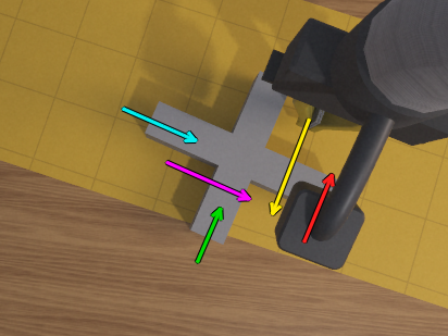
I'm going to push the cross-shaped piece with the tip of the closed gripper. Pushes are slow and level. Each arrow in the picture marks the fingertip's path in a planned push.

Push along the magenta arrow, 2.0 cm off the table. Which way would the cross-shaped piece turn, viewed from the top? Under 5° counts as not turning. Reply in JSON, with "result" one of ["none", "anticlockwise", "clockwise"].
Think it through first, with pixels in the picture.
The push goes from (167, 162) to (248, 198).
In the picture, it goes mostly right.
The center of mass is at (239, 158).
The push's line passes below the center of mass.
Pushing right, below the center of mass, turns it counterclockwise.
Answer: {"result": "anticlockwise"}
